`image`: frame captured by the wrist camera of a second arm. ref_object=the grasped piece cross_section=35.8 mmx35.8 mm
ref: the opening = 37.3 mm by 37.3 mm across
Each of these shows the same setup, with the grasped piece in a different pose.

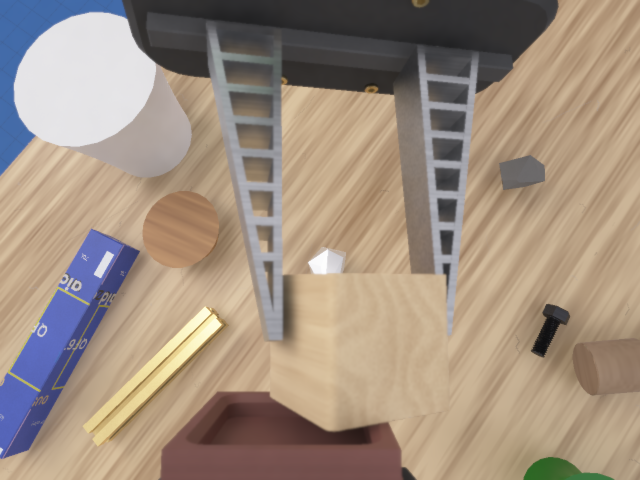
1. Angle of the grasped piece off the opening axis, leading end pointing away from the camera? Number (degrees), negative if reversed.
0
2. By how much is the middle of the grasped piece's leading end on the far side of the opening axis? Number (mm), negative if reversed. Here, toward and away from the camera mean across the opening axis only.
9.5
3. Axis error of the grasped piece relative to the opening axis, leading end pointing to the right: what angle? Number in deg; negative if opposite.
0
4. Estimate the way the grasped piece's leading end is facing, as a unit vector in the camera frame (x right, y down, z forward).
[0.00, 0.99, -0.11]

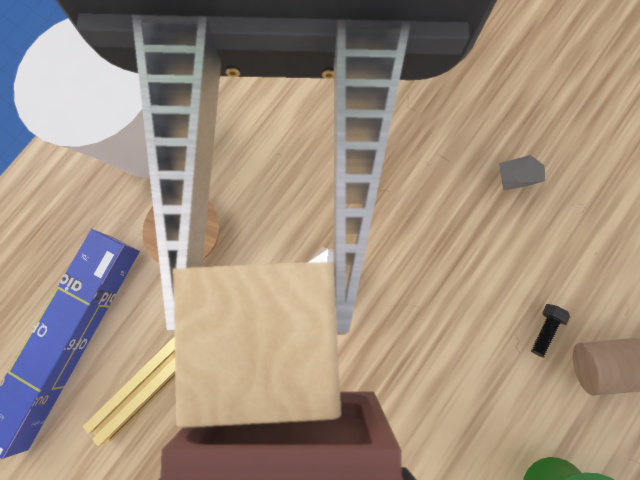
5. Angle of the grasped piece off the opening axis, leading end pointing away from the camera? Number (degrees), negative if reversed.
2
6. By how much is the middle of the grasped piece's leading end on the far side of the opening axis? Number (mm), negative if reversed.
3.9
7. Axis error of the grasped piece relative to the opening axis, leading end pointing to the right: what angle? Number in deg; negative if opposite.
3
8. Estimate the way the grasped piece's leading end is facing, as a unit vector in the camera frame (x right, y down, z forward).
[0.05, 1.00, -0.08]

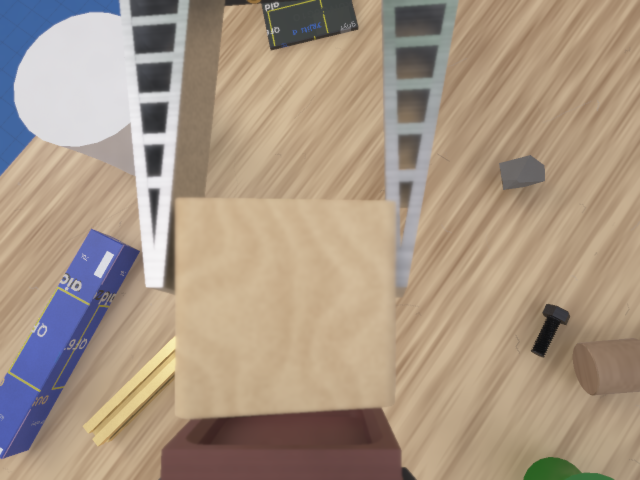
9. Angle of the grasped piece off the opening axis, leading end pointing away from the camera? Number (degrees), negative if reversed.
6
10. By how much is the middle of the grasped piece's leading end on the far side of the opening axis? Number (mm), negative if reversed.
-22.9
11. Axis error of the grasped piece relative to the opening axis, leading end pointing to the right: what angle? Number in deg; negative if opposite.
0
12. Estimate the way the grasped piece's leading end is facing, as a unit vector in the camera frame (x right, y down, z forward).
[0.00, 1.00, 0.00]

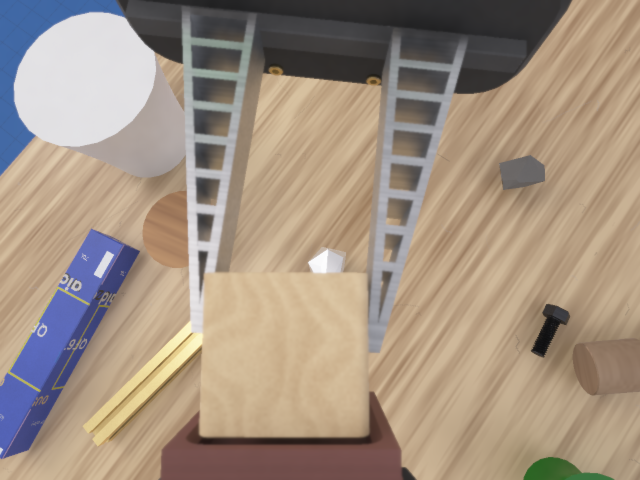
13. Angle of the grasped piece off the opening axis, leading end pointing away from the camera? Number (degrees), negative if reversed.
0
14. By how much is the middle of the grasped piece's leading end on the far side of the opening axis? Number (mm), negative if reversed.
0.1
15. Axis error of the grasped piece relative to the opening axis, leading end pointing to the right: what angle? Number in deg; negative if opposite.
0
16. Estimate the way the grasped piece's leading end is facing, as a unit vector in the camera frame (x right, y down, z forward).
[0.00, 0.99, -0.12]

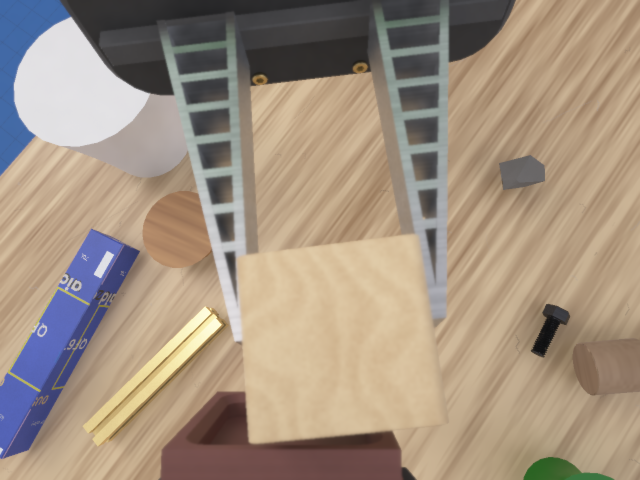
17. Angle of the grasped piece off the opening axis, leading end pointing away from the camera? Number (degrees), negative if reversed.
-7
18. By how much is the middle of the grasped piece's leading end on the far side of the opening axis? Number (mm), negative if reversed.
-15.6
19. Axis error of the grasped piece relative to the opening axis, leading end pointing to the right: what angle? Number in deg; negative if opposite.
6
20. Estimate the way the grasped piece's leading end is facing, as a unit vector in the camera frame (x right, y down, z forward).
[0.11, 0.97, -0.22]
